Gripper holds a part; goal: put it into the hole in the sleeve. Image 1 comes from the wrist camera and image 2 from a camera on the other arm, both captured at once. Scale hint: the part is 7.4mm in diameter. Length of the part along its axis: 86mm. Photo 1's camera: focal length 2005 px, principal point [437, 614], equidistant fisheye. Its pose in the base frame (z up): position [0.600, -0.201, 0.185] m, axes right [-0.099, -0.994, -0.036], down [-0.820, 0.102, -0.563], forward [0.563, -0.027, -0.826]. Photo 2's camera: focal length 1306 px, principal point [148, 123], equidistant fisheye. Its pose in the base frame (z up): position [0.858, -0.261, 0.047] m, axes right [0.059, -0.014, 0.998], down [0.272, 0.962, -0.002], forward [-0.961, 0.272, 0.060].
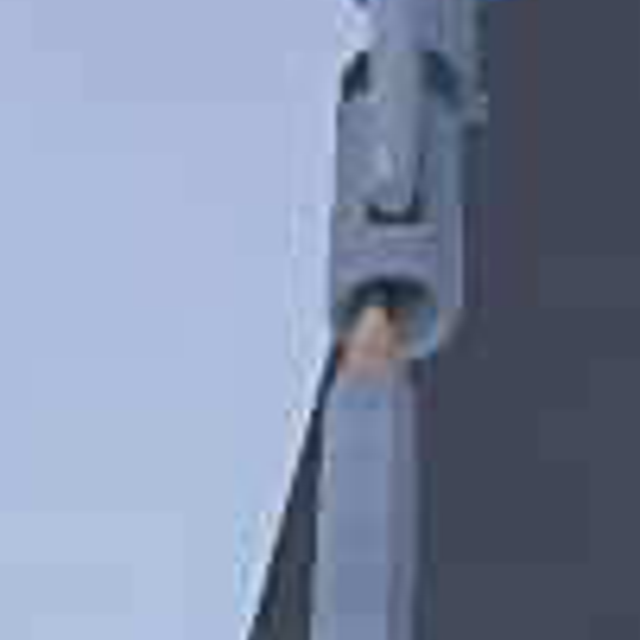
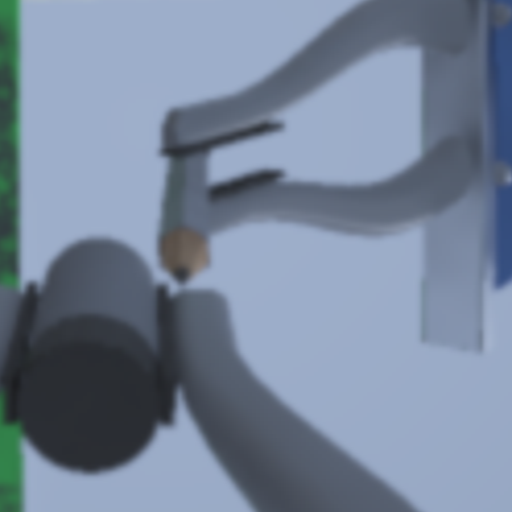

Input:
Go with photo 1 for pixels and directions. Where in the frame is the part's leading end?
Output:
[375, 292]
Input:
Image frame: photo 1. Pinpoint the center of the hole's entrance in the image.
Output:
[393, 317]
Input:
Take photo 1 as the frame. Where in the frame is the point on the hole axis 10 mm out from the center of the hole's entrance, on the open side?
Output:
[391, 397]
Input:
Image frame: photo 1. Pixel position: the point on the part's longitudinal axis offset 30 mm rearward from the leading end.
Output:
[365, 554]
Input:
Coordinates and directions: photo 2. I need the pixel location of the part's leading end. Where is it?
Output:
[181, 283]
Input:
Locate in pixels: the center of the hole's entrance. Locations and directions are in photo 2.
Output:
[99, 291]
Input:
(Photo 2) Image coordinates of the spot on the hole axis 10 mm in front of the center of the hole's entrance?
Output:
[101, 265]
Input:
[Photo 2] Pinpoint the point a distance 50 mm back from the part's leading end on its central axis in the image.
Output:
[187, 186]
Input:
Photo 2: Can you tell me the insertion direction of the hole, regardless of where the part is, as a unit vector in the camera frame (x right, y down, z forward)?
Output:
[0.01, 0.17, -0.98]
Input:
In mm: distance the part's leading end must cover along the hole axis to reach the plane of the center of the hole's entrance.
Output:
6 mm
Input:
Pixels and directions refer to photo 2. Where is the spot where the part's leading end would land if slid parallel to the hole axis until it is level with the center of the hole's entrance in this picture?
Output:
[183, 300]
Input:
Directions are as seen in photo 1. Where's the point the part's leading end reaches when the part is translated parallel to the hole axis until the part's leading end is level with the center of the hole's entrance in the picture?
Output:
[376, 242]
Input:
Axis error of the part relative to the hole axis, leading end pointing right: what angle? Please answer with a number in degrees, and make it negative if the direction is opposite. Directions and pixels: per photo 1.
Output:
0
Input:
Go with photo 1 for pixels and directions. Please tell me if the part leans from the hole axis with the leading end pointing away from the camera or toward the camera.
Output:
Away
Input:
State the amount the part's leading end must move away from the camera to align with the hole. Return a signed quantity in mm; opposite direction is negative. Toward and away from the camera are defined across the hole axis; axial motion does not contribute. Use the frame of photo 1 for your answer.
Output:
9
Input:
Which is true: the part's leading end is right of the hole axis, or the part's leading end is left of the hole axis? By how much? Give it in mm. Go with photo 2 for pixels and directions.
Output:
Right, 9 mm
